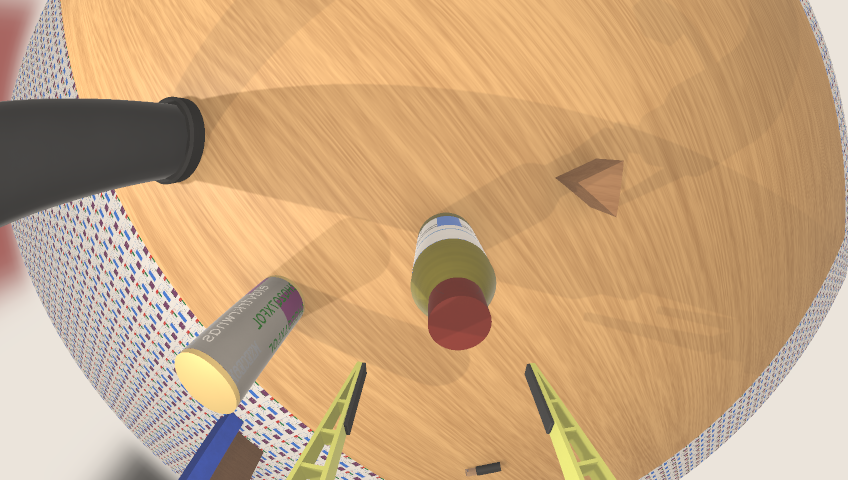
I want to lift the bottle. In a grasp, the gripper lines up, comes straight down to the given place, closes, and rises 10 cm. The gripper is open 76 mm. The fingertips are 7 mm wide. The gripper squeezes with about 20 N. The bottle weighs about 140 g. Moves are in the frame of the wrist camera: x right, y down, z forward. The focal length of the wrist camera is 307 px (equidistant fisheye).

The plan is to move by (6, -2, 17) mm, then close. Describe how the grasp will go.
The fingers miss it, and close on air.

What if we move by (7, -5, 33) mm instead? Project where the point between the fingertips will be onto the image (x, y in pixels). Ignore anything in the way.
(454, 338)

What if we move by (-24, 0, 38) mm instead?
(400, 344)

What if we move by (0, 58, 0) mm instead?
(444, 462)

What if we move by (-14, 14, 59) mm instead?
(419, 354)

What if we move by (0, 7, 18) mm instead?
(444, 368)

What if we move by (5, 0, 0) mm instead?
(456, 370)

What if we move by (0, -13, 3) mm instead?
(447, 343)

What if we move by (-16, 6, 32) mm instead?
(415, 358)
